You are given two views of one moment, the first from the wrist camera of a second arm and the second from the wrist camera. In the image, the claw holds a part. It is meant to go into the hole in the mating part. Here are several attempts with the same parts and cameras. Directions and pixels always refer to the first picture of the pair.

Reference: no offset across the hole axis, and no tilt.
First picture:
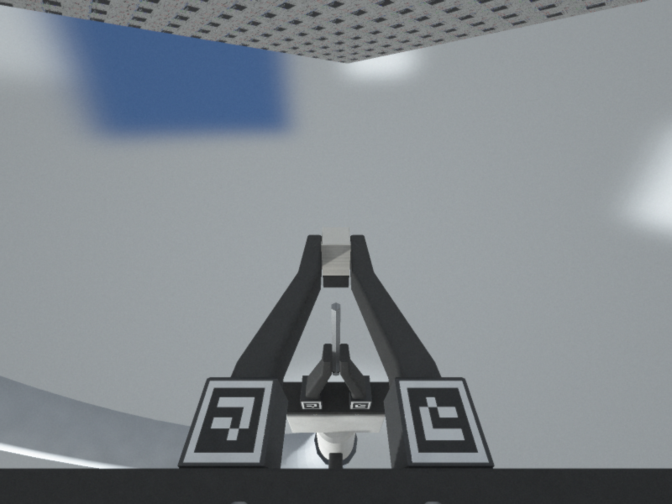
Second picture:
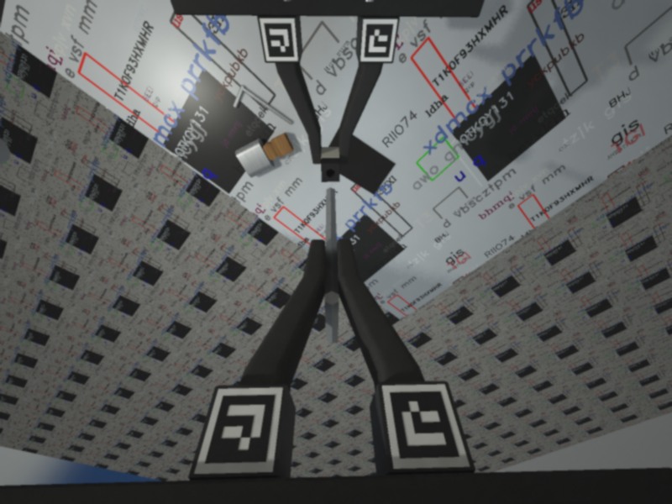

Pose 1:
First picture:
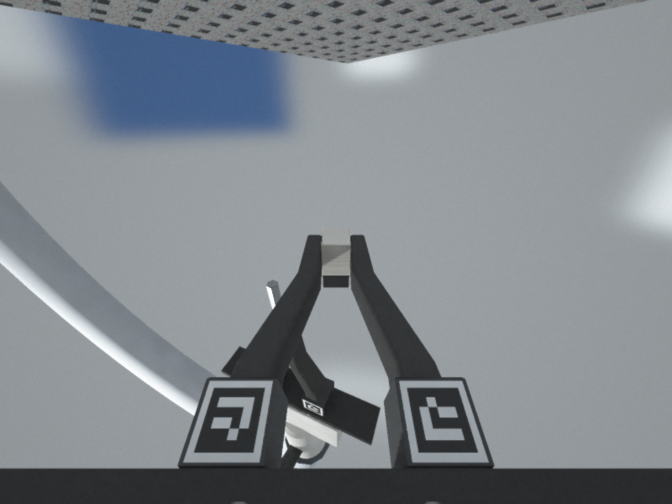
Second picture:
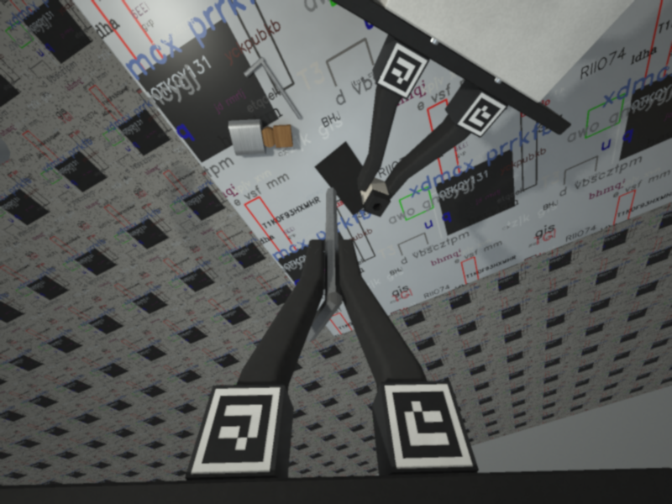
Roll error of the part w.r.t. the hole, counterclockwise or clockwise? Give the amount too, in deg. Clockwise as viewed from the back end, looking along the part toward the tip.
0°
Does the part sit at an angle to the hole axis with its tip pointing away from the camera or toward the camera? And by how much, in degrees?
0°
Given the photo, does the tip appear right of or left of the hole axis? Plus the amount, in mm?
30.4 mm left

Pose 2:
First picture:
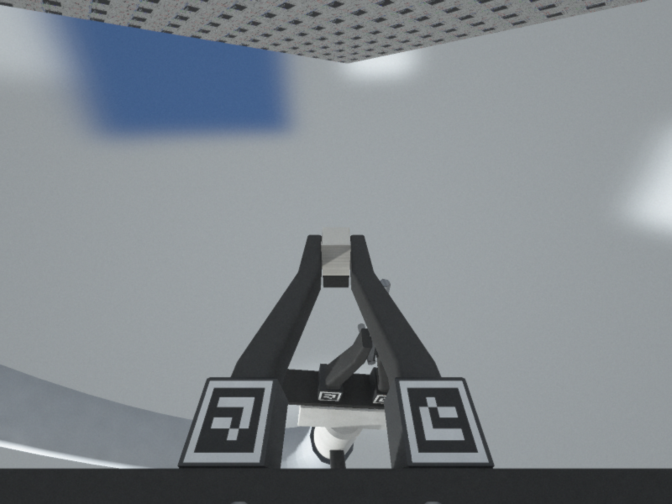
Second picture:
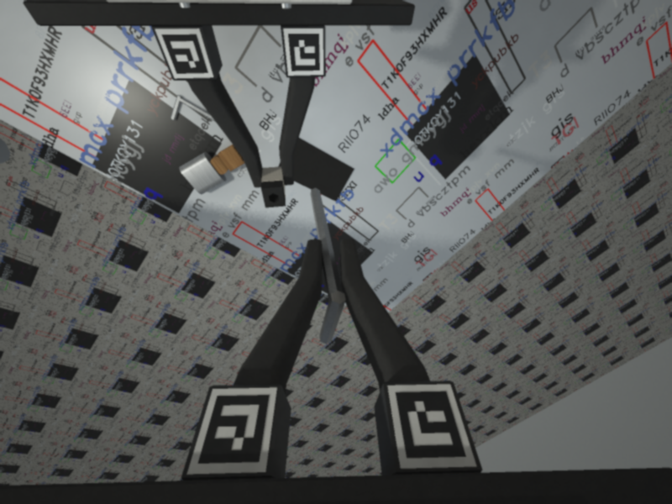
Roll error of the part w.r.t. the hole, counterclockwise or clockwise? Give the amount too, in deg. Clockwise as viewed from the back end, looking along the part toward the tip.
10° clockwise
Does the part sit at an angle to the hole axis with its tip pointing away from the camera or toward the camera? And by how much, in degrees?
0°
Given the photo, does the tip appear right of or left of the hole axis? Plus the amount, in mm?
23.1 mm right
